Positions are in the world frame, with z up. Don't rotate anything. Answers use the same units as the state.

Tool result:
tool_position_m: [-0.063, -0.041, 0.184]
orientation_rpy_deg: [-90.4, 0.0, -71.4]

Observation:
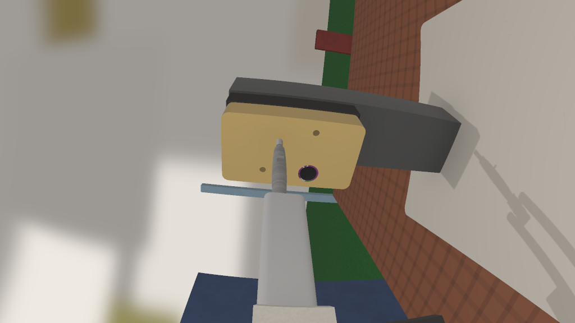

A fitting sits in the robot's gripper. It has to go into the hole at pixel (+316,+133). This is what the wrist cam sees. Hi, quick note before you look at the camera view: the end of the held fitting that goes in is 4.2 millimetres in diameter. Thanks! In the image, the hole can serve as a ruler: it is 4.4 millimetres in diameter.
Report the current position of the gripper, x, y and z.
[-0.063, -0.041, 0.184]
